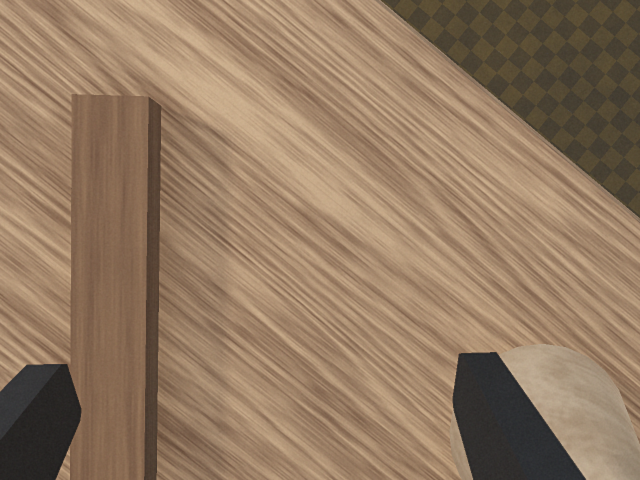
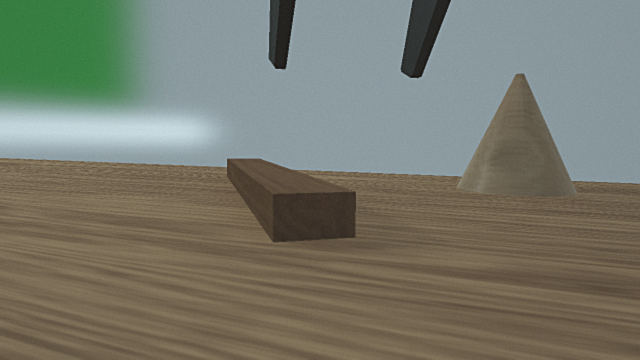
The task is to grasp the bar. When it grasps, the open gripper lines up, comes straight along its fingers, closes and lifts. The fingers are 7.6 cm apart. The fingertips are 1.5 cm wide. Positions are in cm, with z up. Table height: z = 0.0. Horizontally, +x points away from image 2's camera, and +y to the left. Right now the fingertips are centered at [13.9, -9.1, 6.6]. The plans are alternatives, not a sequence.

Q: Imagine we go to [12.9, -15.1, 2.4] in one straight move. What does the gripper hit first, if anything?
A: The cone

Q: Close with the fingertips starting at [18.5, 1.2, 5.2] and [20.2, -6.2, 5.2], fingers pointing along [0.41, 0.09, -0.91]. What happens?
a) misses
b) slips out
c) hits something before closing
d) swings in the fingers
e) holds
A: a

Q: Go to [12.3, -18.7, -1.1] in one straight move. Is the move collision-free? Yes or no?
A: No

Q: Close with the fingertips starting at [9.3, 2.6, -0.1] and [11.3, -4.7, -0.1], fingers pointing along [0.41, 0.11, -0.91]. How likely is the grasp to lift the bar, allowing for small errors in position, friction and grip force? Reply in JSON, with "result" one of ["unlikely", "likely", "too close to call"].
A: {"result": "unlikely"}

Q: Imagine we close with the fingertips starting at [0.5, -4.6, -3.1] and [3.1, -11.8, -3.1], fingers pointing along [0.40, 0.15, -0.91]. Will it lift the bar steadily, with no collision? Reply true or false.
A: false

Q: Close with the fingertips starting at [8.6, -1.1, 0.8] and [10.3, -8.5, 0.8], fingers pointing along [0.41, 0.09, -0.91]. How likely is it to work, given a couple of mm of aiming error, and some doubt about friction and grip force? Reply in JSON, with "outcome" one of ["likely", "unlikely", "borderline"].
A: {"outcome": "likely"}

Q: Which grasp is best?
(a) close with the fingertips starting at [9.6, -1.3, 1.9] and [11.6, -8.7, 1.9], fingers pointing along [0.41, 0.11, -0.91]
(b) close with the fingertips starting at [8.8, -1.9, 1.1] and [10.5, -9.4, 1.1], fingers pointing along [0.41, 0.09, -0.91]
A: (b)
